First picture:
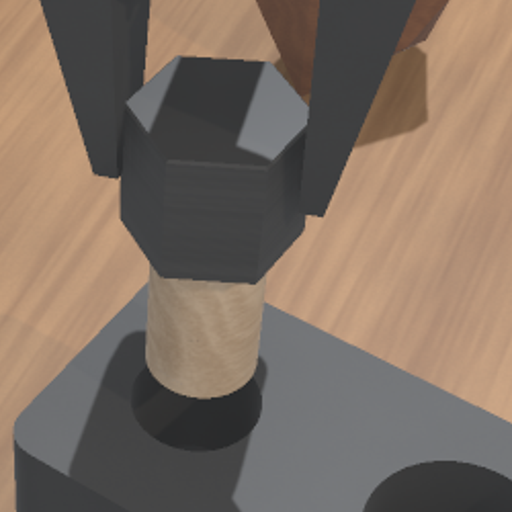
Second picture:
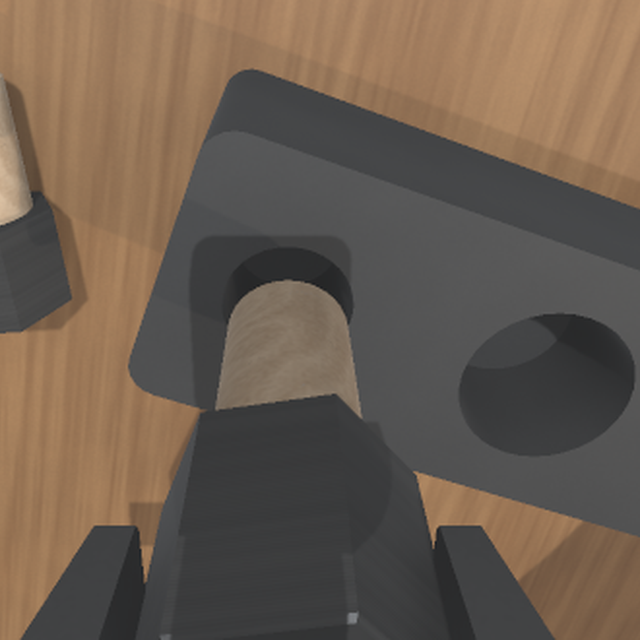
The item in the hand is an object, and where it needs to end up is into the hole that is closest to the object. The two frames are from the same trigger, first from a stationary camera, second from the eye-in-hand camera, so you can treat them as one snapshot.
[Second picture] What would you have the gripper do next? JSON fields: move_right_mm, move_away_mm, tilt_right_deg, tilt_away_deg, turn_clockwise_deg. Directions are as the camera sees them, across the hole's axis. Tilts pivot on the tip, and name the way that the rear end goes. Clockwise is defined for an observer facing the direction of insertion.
{"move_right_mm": -0.1, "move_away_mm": 1.5, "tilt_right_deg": 0, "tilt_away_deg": 0, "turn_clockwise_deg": 0}
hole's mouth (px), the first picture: [196, 399]
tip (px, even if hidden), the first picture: [200, 362]
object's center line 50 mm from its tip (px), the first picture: [216, 167]
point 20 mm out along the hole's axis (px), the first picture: [201, 329]
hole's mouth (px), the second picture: [287, 306]
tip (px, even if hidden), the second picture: [288, 326]
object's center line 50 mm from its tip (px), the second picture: [287, 595]
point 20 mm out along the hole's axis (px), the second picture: [287, 371]
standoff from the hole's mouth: 9.2 mm
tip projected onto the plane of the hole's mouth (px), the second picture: [288, 299]
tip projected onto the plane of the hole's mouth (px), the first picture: [198, 394]
